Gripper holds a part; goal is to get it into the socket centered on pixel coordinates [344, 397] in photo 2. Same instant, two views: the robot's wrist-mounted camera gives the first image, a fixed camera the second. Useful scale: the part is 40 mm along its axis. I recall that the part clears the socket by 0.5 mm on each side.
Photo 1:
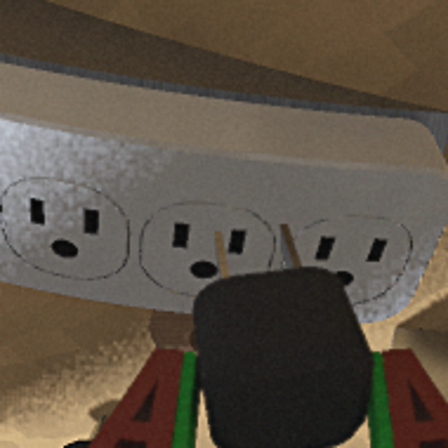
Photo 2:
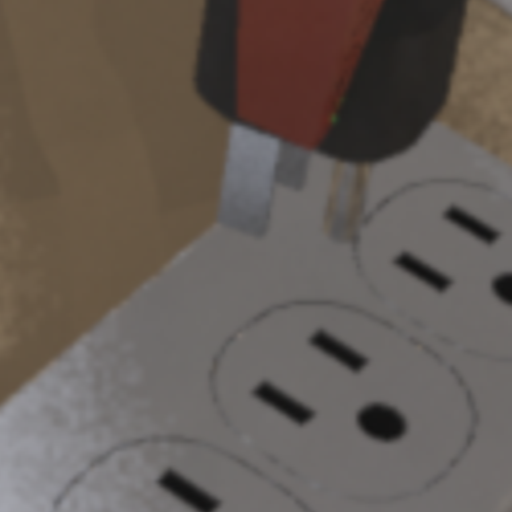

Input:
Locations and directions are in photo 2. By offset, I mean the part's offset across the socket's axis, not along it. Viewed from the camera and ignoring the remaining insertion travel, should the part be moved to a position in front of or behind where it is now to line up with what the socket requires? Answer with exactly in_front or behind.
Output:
in_front

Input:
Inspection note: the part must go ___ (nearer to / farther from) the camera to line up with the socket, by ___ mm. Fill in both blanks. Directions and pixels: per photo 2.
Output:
Nearer to, 13.3 mm

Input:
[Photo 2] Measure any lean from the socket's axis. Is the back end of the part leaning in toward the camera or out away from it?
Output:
away

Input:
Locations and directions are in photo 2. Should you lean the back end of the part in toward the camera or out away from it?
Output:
toward

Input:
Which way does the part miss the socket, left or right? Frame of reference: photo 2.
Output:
left

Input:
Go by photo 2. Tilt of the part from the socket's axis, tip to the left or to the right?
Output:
Right

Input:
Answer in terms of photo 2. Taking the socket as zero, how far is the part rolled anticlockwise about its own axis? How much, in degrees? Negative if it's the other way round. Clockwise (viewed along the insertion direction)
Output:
11

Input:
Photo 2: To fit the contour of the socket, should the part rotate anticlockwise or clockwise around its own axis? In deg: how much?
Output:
Clockwise, 11°
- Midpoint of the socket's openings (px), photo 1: (206, 253)
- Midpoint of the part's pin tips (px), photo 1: (252, 258)
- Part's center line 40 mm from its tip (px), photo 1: (294, 417)
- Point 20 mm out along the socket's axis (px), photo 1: (204, 320)
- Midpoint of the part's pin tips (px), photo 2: (297, 219)
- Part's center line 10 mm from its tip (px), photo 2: (309, 155)
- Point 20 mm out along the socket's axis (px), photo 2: (377, 289)
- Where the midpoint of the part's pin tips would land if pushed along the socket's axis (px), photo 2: (275, 301)
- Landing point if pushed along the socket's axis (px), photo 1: (250, 208)

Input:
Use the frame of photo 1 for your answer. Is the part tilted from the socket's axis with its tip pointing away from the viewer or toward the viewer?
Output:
Away

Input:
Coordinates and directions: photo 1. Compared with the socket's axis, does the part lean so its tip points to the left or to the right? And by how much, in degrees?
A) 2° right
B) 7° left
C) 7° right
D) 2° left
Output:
B
